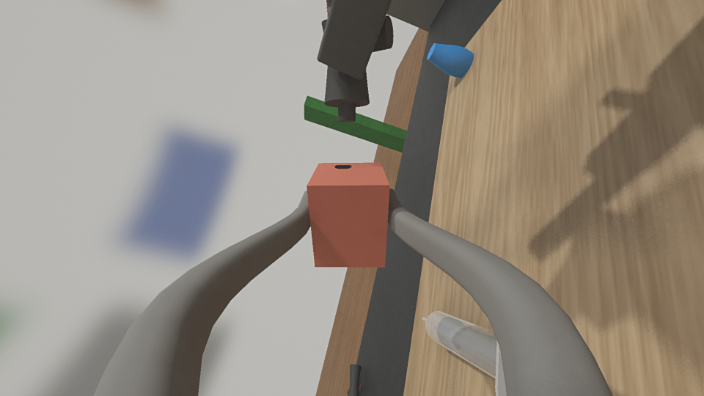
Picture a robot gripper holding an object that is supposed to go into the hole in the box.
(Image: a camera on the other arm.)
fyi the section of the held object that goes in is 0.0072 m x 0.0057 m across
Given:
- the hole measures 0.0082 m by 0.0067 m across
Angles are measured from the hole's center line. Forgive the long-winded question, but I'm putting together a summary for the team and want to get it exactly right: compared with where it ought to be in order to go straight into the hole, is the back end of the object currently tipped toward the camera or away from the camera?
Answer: Away
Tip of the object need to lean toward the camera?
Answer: No
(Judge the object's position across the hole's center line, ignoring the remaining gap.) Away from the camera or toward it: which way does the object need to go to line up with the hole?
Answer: away
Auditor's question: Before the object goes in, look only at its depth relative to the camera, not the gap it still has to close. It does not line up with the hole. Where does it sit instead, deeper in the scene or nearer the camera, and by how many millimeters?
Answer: Nearer the camera, 4 mm
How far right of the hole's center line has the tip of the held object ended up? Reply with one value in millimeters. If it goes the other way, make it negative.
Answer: 2
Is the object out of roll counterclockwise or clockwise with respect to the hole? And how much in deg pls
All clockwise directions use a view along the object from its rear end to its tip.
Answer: 26° clockwise
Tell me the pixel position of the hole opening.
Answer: (343, 166)
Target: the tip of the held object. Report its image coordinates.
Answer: (347, 121)
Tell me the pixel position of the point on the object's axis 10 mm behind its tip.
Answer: (346, 95)
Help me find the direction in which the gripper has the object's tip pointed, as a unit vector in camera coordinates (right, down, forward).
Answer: [0.00, 0.98, 0.20]
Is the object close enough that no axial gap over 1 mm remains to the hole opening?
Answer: No
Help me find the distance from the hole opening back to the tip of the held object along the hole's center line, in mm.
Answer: 20
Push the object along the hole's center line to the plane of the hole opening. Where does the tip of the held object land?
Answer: (347, 169)
